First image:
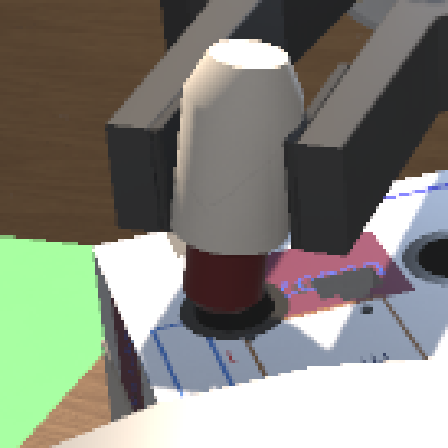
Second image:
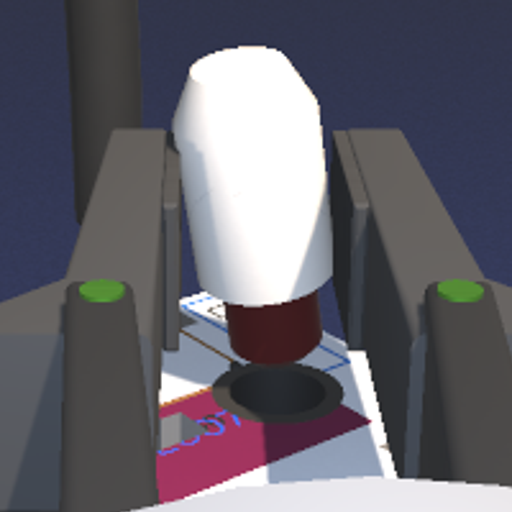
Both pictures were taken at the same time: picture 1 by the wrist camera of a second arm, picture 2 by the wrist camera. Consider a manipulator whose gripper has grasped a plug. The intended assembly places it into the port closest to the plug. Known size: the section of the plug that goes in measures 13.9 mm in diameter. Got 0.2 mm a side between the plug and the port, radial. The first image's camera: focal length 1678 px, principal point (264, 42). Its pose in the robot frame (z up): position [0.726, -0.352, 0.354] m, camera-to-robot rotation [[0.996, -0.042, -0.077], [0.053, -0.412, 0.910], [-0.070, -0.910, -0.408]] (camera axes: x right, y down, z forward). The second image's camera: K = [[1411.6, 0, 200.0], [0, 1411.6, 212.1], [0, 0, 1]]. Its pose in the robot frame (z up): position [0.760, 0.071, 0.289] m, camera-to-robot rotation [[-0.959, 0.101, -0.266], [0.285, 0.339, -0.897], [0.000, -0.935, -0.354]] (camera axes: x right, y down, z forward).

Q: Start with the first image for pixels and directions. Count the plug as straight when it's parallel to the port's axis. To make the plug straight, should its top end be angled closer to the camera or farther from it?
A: It should be angled closer to the camera.
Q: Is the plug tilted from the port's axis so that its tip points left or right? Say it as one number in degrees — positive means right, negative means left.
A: -10
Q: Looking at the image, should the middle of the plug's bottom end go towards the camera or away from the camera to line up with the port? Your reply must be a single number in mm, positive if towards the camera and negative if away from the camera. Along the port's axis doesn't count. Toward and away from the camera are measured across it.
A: -4.2
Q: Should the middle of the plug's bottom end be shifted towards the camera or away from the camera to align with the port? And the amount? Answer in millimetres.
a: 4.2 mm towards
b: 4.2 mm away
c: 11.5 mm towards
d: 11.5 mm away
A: b
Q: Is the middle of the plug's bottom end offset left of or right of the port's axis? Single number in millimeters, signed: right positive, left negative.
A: -2.1
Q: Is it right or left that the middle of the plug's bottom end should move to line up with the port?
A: right
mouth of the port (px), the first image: (234, 308)
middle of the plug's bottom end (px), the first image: (221, 300)
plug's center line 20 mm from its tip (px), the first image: (232, 195)
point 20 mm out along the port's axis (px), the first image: (225, 209)
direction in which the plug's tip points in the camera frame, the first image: [-0.10, 0.93, 0.35]
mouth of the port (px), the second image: (277, 391)
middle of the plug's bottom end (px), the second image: (277, 349)
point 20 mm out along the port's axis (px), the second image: (280, 266)
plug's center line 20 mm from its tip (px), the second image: (261, 232)
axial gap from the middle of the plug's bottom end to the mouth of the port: 4.6 mm
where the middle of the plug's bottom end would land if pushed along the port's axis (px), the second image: (277, 376)
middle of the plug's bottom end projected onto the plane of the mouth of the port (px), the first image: (223, 322)
